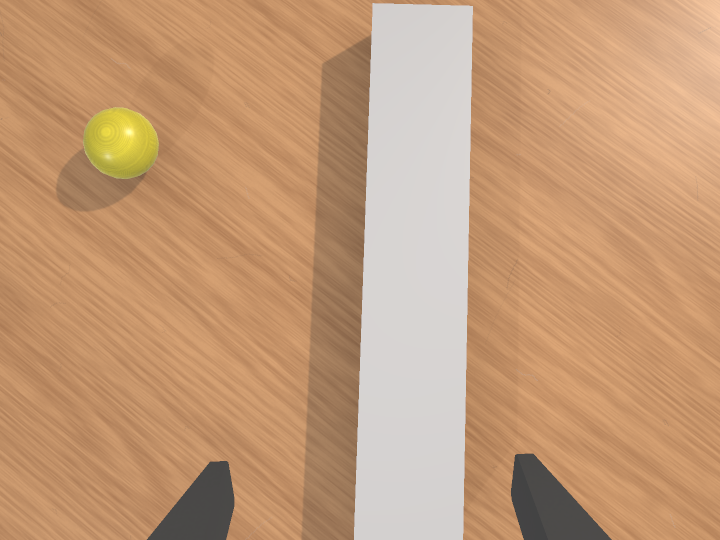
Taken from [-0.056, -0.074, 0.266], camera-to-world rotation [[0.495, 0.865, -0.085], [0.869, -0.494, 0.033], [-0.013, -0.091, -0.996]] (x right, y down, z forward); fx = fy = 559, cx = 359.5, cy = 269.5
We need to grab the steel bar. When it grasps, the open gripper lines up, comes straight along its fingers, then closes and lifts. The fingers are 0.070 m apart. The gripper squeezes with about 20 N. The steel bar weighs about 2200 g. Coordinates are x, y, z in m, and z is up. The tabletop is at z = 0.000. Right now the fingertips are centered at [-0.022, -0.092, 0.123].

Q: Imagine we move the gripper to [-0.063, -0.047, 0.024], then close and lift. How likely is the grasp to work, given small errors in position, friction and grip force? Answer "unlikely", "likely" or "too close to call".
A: too close to call

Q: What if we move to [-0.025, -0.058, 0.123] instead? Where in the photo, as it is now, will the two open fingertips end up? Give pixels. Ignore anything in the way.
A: [344, 397] and [623, 390]

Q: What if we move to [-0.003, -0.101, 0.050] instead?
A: [279, 481] and [466, 477]

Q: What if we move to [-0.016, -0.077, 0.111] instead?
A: [300, 459] and [559, 453]
